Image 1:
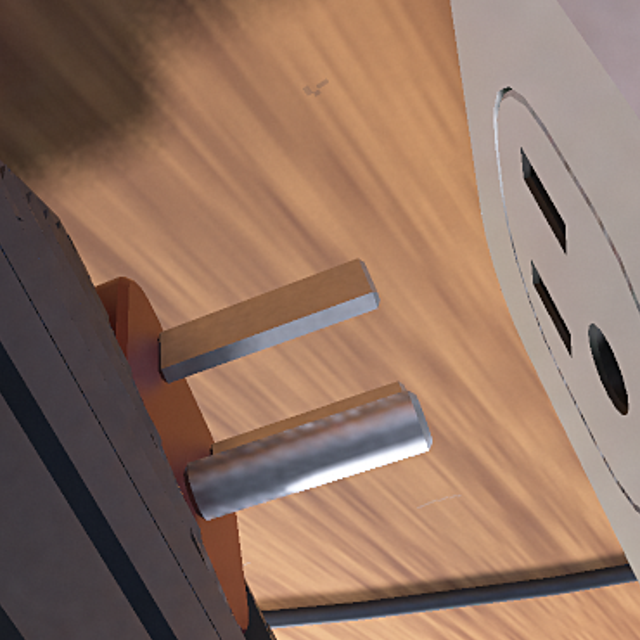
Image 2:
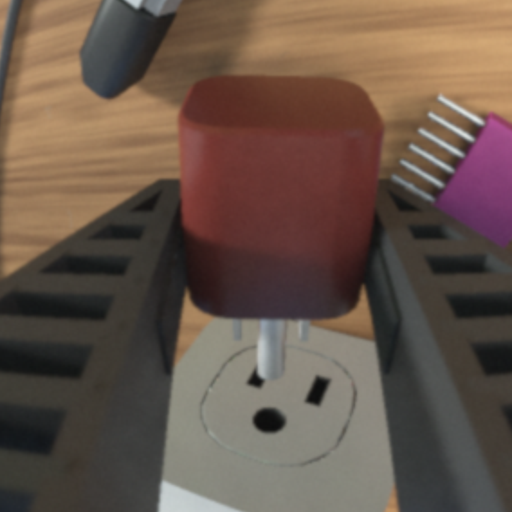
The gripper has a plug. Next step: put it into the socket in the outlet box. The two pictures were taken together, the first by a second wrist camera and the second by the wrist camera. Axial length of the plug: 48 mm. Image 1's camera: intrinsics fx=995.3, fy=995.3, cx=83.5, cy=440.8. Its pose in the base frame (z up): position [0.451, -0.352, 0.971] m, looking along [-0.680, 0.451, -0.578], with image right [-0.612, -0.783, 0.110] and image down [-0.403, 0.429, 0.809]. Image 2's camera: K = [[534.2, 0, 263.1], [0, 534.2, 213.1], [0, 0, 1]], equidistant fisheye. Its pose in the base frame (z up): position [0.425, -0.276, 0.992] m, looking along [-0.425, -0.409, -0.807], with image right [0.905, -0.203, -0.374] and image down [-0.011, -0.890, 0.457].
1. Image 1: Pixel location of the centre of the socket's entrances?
(574, 307)

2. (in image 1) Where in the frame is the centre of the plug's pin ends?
(406, 377)

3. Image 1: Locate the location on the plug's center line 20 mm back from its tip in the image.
(169, 457)

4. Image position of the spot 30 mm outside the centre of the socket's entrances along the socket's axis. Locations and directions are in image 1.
(186, 439)

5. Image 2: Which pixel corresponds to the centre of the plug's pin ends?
(270, 349)

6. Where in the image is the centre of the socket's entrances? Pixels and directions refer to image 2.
(280, 399)

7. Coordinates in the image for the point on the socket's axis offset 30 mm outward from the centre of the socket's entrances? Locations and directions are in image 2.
(287, 281)

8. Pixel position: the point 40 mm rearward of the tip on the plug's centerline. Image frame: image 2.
(278, 151)

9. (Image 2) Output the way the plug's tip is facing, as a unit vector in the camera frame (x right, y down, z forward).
[-0.02, 0.87, 0.50]

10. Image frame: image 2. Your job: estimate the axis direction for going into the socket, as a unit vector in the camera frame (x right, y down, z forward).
[-0.02, 0.87, 0.50]

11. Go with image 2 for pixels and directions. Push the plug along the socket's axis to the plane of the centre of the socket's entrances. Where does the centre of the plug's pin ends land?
(268, 392)

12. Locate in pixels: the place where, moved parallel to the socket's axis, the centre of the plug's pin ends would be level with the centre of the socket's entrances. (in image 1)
(570, 321)

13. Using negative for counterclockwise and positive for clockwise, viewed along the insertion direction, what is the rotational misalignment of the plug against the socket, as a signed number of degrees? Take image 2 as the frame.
-22°

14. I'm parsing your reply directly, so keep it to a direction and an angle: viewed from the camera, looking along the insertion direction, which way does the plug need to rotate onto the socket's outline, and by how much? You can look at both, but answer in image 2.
clockwise 22°

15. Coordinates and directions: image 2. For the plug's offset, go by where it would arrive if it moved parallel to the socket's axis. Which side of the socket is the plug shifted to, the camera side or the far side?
The far side, 1.7 mm.

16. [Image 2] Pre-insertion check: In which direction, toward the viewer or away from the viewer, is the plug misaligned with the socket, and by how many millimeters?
Away from the viewer, 1.7 mm

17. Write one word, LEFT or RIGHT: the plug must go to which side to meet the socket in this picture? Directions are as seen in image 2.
RIGHT

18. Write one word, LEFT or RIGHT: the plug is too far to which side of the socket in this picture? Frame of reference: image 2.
LEFT
